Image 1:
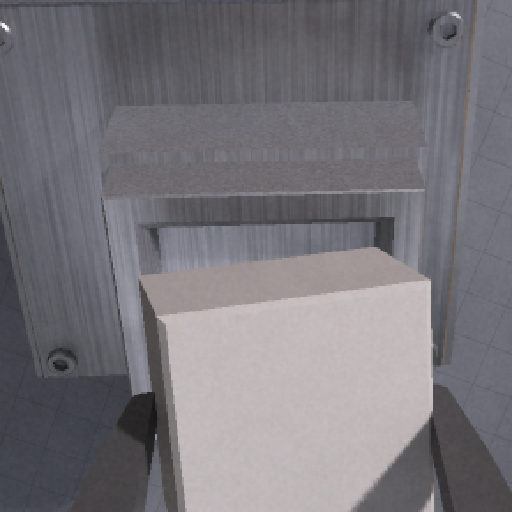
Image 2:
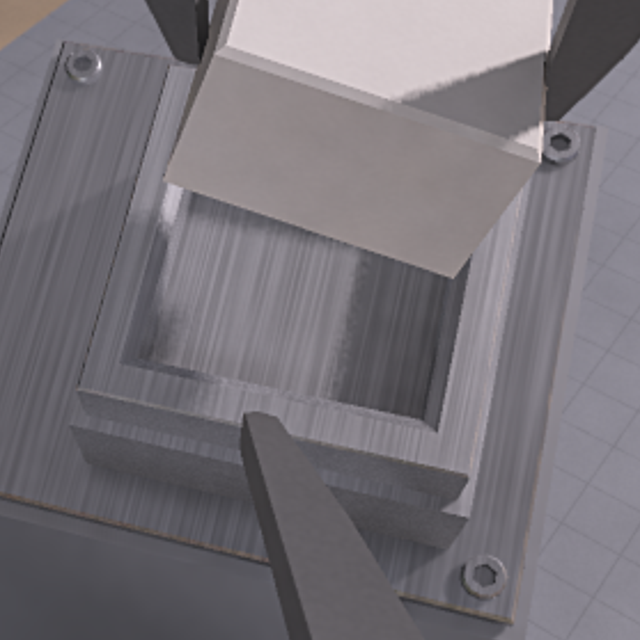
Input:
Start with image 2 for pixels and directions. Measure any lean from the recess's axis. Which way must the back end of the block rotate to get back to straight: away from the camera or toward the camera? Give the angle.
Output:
Toward the camera, 15.8°
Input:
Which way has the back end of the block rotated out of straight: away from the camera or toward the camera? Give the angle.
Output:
Away from the camera, 15.8°
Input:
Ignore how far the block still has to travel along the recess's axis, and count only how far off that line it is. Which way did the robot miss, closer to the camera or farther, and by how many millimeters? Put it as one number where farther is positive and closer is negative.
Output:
+7.2 mm
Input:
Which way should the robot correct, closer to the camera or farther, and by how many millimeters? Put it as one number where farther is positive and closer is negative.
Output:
-7.2 mm
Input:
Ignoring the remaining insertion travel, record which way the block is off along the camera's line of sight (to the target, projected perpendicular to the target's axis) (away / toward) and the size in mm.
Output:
Away, 7.2 mm
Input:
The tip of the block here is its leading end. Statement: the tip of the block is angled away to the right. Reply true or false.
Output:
false
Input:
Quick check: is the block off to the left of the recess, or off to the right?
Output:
It's off to the right.
